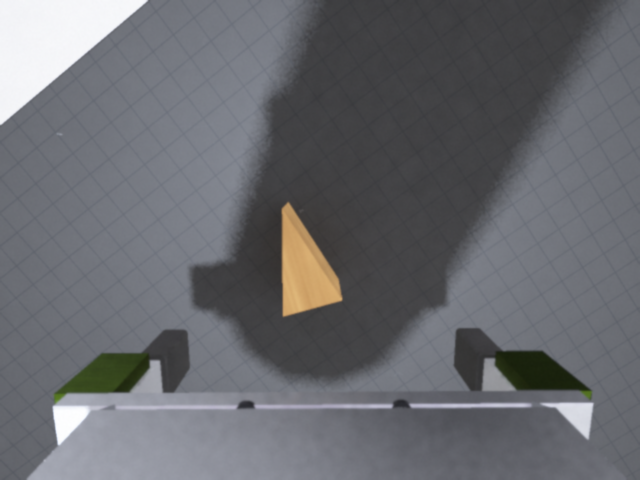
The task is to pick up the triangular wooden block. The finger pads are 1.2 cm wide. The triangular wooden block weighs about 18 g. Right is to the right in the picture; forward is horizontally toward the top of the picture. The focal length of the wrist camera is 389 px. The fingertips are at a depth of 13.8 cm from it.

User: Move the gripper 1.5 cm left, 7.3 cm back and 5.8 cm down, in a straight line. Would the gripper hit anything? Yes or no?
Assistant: No
